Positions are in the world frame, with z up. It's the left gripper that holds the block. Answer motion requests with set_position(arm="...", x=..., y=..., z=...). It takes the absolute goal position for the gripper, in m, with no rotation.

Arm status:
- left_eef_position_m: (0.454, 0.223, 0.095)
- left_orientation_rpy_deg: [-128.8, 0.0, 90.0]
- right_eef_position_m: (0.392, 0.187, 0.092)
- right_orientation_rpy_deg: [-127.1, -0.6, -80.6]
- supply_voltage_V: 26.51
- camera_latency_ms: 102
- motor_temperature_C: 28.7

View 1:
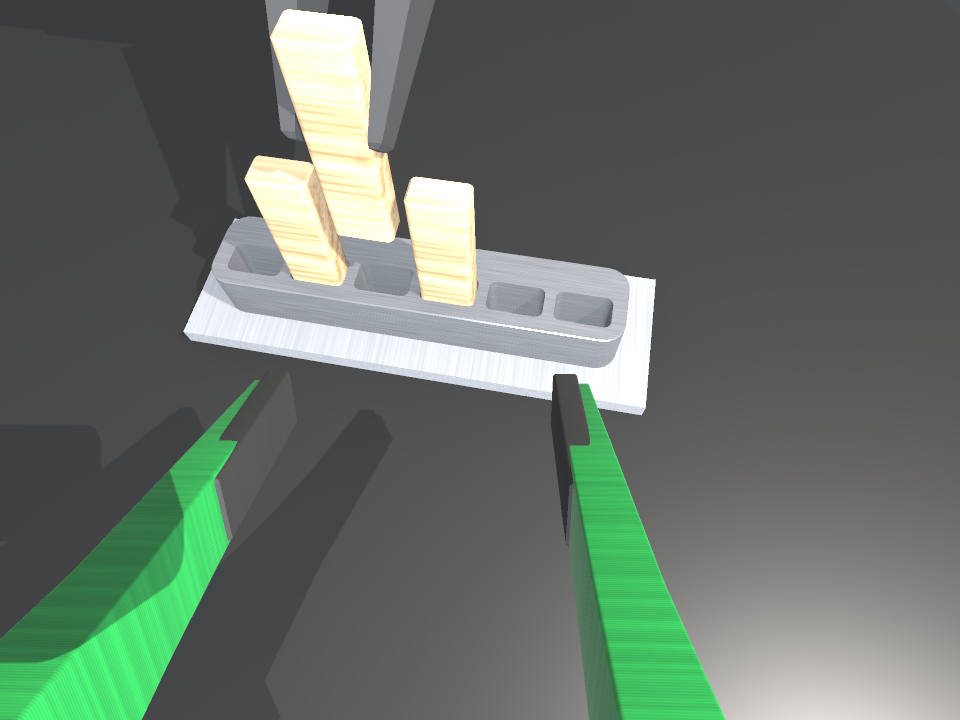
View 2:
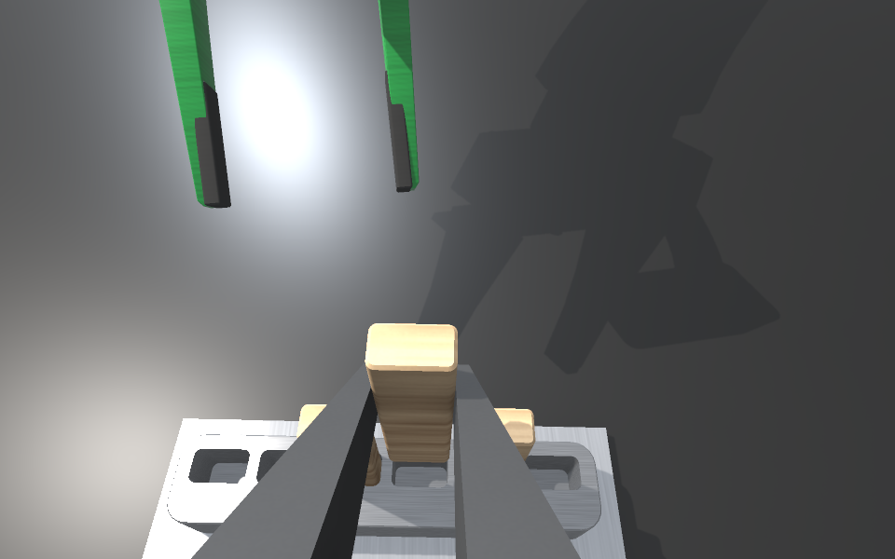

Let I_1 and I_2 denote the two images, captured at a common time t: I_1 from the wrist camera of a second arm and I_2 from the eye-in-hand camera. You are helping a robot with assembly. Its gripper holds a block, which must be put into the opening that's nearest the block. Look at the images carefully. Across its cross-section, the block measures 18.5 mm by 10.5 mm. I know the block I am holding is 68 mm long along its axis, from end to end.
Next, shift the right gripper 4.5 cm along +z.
set_position(arm="right", x=0.392, y=0.187, z=0.137)
